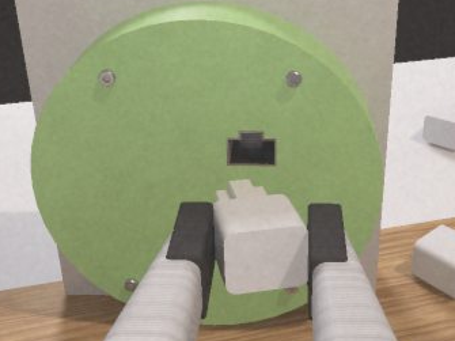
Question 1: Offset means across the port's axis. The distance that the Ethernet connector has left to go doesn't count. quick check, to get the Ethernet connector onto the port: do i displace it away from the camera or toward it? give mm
toward the camera, 5.0 mm

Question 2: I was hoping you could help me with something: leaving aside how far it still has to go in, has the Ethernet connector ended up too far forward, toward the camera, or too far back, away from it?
back

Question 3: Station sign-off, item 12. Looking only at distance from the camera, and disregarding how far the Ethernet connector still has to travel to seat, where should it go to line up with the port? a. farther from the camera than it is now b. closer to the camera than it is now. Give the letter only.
b

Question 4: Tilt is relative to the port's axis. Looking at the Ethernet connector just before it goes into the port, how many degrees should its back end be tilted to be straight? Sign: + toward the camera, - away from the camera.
-12°

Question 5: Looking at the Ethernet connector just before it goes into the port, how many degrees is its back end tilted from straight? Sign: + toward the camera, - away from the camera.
+12°

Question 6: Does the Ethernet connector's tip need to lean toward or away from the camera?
It needs to lean toward the camera.

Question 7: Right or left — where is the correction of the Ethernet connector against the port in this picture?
Right

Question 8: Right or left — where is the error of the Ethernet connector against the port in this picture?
Left

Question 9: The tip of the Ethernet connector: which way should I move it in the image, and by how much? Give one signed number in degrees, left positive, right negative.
-13°

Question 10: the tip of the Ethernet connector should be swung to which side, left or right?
right
